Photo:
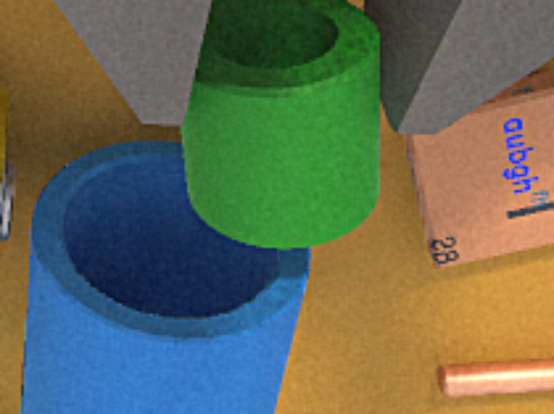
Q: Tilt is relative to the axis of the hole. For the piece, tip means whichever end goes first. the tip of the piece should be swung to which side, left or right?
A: left

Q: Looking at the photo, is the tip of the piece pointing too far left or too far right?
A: It's pointing too far right.

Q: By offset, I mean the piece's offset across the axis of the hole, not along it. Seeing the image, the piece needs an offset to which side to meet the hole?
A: The left
